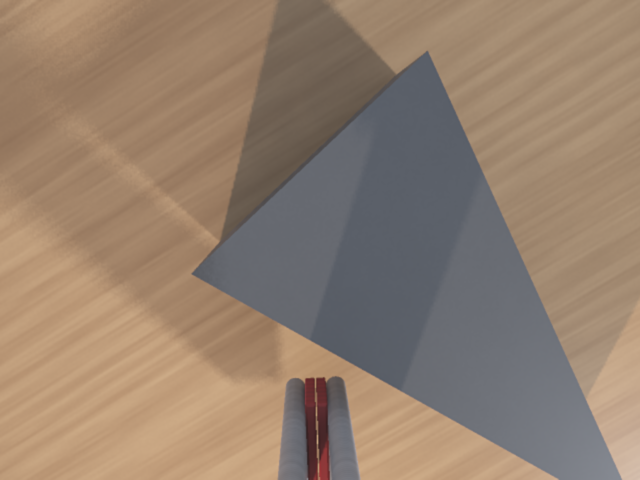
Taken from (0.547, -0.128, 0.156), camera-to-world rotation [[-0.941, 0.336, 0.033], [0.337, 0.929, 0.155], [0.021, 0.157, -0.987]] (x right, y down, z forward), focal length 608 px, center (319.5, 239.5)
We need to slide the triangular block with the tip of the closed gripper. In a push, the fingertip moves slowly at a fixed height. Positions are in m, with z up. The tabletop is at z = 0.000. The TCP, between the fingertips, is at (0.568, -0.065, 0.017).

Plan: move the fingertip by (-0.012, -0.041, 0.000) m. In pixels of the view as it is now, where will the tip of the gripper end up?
(304, 251)

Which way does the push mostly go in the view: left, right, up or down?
up

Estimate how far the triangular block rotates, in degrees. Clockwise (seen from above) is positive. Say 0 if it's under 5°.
26
